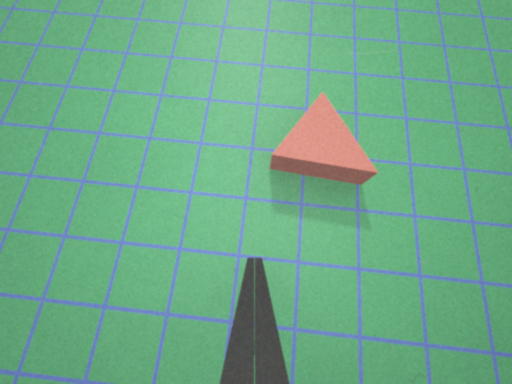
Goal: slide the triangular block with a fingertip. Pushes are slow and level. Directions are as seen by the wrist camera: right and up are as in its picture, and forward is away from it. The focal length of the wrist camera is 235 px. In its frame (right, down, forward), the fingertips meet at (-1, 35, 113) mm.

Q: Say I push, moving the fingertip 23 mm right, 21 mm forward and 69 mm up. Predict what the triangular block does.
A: It slides, and turns clockwise by about 40° (seen from above).
